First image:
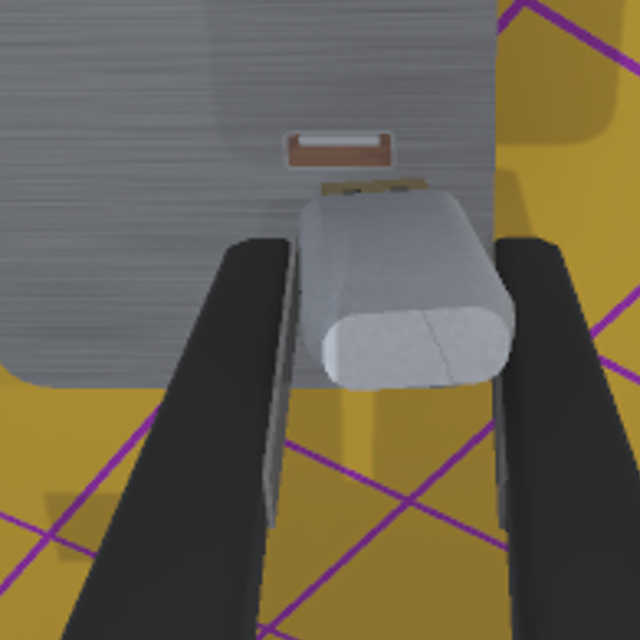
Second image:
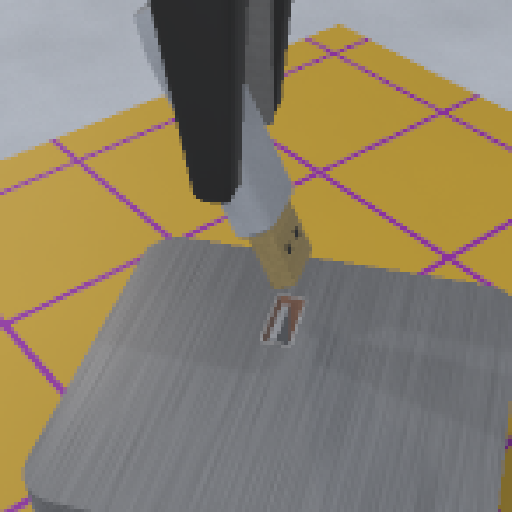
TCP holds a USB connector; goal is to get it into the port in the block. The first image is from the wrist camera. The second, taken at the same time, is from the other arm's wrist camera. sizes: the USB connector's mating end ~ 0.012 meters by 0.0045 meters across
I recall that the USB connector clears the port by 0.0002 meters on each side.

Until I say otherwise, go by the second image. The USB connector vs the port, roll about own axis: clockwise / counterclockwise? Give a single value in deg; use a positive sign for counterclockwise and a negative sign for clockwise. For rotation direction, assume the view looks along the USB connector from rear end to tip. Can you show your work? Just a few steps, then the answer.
Across its tip, its midline runs from (282, 272) to (305, 267)
Matched to the port, that would run from (282, 272) to (305, 267)
So it's rolled about 0°
So: 0
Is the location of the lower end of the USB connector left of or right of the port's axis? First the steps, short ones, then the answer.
Tip at (293, 270), port at (283, 319)
Gap along the axis ≈ 8.3 mm
Pushed straight in, it lands at (293, 304)
Its miss has a component of 9.6 px right
Scale that way ≈ 5.52 px/mm
Offset = 9.6 / 5.52 = 1.7 mm
So: Right
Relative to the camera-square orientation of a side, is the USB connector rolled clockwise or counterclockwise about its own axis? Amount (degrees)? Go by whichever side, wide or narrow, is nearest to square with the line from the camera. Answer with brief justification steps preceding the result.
Across its tip, its midline runs from (282, 272) to (305, 267)
Square to the camera, that would run from (282, 275) to (305, 264)
So it's rolled about 28° clockwise
So: Clockwise, 28°
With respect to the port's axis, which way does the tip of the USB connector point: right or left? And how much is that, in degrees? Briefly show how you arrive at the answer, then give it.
Tip at (293, 270)
20 mm back along its center line: (247, 172)
If it were straight, that would be at (295, 176)
The difference has a component of 48.5 px left
At about 6.07 px/mm, that's 48.5 / 6.07 = 8.0 mm
Its rear end leans asin(8.0 / 20) = 24° that way, so its tip points right
So: Right, 24°
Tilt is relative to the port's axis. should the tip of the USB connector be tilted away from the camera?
yes
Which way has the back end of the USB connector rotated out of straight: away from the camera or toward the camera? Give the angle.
Away from the camera, 13°
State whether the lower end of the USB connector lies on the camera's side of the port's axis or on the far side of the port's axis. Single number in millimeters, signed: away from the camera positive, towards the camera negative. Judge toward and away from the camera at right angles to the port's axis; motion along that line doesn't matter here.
4.0
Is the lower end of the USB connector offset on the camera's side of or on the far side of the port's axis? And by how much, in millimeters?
Far side, 4.0 mm
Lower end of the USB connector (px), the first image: (373, 199)
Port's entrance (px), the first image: (339, 150)
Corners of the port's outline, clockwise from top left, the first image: (286, 134), (390, 133), (391, 166), (289, 167)
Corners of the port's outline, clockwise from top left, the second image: (279, 295), (305, 299), (288, 345), (261, 340)
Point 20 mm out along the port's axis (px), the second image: (284, 231)
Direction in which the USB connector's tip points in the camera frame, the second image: [0.42, 0.79, 0.45]
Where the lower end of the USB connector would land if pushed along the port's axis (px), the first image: (375, 154)
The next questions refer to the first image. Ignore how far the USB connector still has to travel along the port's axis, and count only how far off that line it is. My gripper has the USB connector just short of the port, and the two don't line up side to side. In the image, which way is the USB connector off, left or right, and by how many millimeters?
Right, 4.4 mm
